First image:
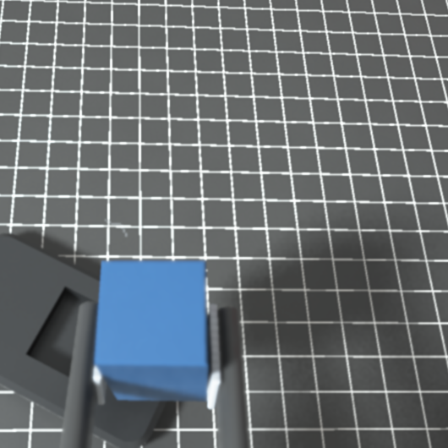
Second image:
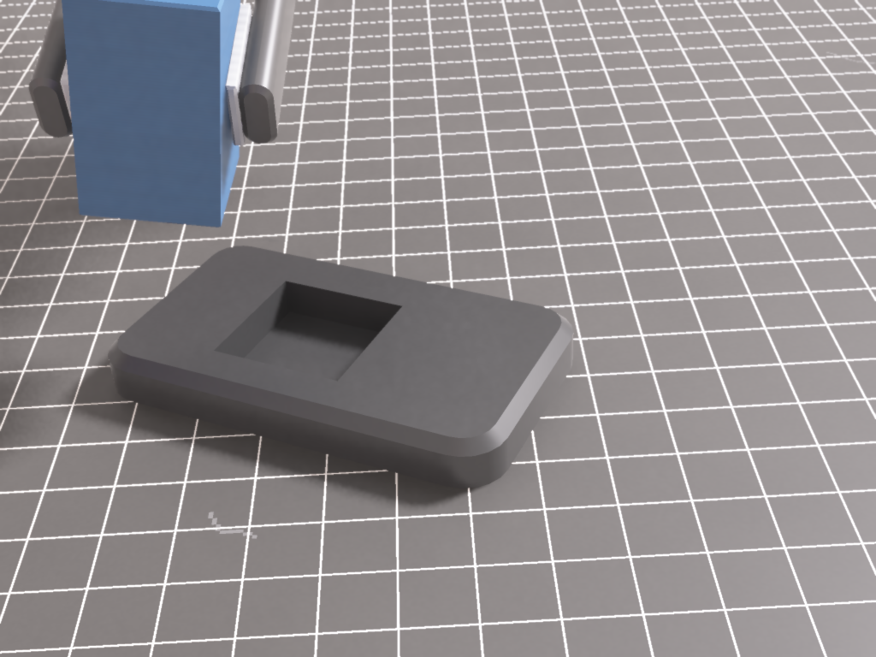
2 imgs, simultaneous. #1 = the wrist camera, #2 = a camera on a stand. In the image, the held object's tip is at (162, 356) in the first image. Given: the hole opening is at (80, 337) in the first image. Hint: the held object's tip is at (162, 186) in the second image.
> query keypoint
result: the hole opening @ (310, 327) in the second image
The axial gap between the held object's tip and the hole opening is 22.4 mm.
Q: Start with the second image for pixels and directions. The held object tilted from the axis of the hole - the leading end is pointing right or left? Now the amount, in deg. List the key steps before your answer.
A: Leading end at (162, 186)
30 mm back along its center line: (156, 11)
If it were straight, that would be at (129, 5)
The difference has a component of 27.0 px right
At about 6.92 px/mm, that's 27.0 / 6.92 = 3.9 mm
Its back end leans asin(3.9 / 30) = 7° that way, so its leading end points left
Answer: left, 7°
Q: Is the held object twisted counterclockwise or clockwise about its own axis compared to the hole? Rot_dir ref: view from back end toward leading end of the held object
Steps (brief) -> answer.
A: Across its leading end, its midline runs from (98, 180) to (227, 192)
Matched to the hole, that would run from (109, 167) to (217, 206)
So it's rolled about 25° counterclockwise
Answer: counterclockwise
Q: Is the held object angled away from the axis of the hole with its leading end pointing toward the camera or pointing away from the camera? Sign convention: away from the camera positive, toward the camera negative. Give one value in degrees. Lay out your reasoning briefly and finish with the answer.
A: If it were straight, the held object would be seen about 64° from end-on
It's seen about 58° from end-on
Its back end leans 64 - 58 = 6° toward the camera, so its leading end points away from the camera
Answer: 6
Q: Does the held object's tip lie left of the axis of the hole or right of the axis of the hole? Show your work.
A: Leading end at (162, 186), hole at (310, 327)
Gap along the axis ≈ 22.4 mm
Pushed straight in, it lands at (184, 303)
Its miss has a component of 120.1 px left
Scale that way ≈ 6.04 px/mm
Offset = 120.1 / 6.04 = 19.9 mm
Answer: left
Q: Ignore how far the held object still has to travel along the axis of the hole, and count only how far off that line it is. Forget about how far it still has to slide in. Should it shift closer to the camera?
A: Yes
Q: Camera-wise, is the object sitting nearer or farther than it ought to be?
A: farther
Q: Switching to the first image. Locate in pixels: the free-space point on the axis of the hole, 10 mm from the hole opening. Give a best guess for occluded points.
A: (78, 329)
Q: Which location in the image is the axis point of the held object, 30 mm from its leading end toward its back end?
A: (154, 319)
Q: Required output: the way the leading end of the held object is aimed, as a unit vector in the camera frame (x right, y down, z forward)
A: [0.09, 0.46, 0.88]
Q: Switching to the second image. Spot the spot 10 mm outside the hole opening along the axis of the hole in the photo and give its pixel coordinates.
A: (303, 276)
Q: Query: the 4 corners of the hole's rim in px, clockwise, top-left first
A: (213, 350), (285, 280), (402, 306), (337, 381)
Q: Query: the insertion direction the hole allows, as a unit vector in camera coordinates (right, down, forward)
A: [0.05, 0.83, 0.56]
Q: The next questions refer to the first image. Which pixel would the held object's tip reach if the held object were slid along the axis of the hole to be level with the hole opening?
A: (155, 371)
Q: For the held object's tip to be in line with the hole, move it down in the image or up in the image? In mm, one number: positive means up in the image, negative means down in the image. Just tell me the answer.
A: 9.6
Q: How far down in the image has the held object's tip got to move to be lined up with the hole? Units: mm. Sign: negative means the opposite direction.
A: -9.6
